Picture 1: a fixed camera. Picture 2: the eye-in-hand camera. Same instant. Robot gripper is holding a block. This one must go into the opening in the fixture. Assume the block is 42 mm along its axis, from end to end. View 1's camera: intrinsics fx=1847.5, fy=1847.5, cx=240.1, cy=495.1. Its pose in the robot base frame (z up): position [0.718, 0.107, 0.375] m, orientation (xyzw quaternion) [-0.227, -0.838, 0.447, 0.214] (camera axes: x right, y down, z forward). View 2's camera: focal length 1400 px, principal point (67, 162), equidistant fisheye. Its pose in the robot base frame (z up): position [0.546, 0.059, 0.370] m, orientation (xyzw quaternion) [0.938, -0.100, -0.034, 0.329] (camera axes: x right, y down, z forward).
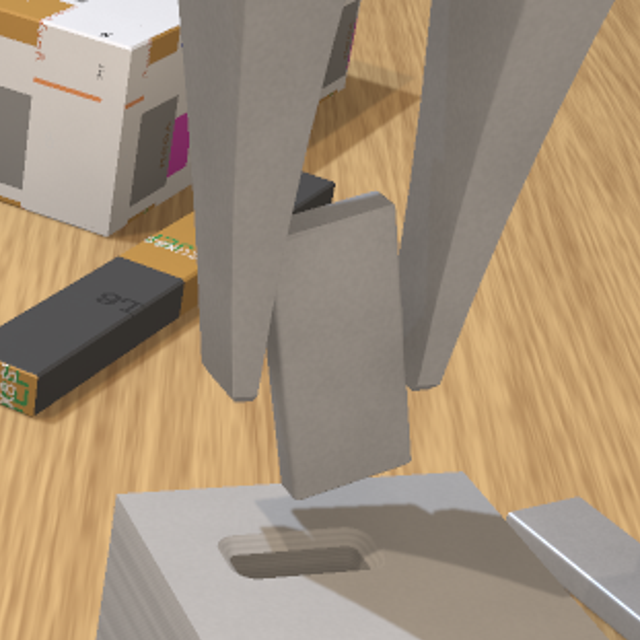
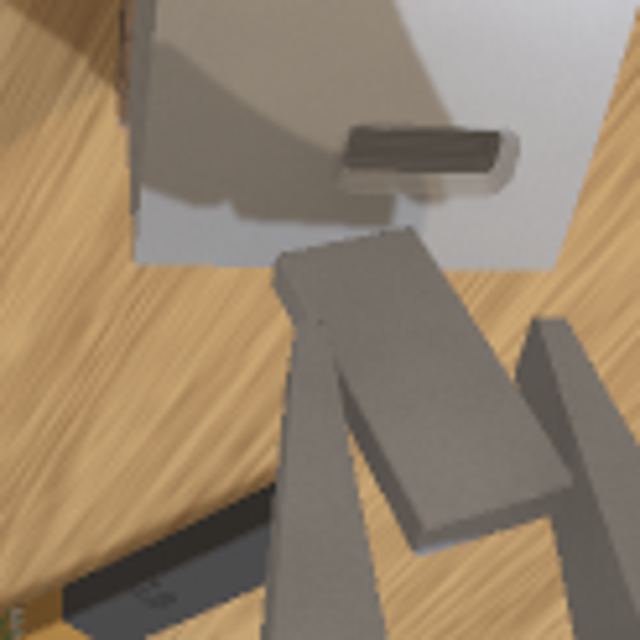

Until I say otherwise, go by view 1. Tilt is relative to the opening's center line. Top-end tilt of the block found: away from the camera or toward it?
The top end is tilted 7.0° toward the camera.
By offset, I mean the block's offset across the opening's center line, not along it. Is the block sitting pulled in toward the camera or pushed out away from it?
Pushed out away from the camera, 13.6 mm.
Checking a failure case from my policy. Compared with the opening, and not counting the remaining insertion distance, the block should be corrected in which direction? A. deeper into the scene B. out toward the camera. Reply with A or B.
B
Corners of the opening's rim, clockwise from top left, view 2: (353, 136), (508, 141), (496, 184), (344, 180)
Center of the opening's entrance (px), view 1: (302, 552)
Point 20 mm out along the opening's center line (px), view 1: (328, 428)
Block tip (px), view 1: (346, 473)
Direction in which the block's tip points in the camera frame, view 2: [-0.27, -0.62, 0.73]
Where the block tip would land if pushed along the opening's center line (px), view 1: (338, 509)
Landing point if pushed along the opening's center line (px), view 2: (335, 221)
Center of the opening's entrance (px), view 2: (426, 160)
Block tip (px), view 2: (342, 254)
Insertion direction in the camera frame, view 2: [0.00, -0.62, 0.78]
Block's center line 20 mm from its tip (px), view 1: (336, 355)
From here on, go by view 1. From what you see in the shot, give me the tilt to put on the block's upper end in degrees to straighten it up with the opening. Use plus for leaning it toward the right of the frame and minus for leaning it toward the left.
14.0°
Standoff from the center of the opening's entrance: 6.2 mm
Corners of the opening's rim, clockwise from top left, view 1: (228, 544), (356, 534), (376, 560), (246, 571)
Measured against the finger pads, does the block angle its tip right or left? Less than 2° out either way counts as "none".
Right
